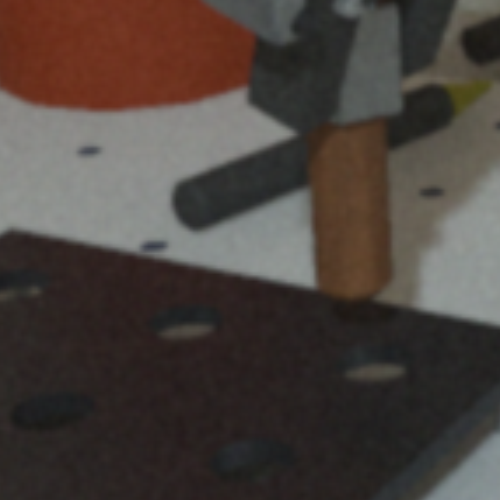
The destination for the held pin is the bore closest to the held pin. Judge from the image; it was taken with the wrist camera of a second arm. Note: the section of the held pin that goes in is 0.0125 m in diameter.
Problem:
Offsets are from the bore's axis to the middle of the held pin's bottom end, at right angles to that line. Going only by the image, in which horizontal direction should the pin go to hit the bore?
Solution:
Rightward

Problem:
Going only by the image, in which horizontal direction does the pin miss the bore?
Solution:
Leftward
